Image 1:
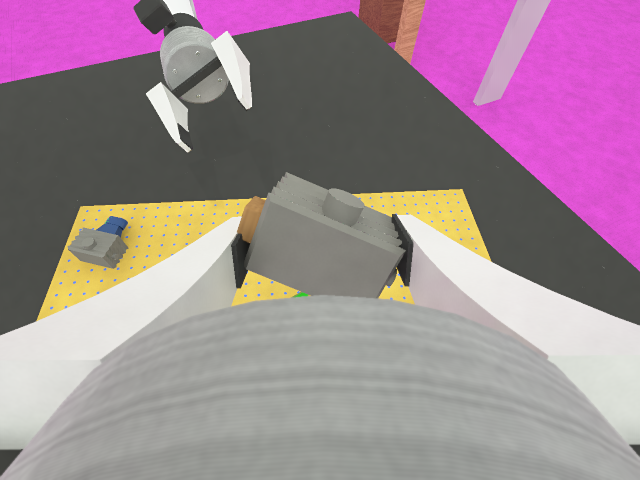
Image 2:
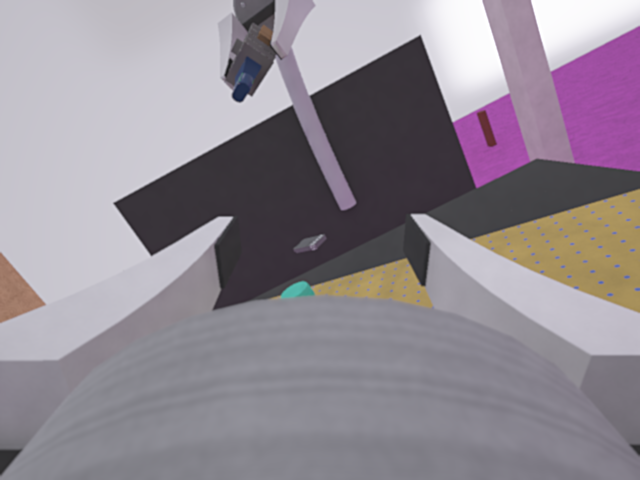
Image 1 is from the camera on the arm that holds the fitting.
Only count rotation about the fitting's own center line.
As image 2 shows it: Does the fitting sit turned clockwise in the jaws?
No
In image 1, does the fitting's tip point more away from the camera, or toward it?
Away
